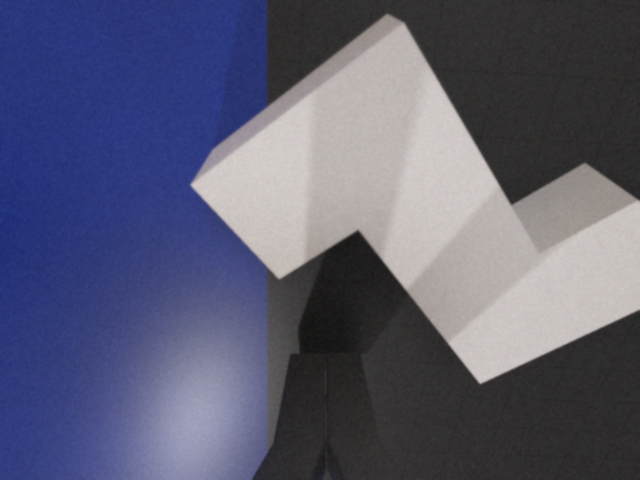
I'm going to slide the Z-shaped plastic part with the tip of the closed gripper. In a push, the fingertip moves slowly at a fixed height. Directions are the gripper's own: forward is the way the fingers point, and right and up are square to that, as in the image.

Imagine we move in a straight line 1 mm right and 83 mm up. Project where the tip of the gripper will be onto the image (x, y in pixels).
(325, 14)

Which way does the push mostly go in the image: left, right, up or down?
up

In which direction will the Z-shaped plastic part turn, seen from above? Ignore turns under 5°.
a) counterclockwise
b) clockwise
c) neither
b
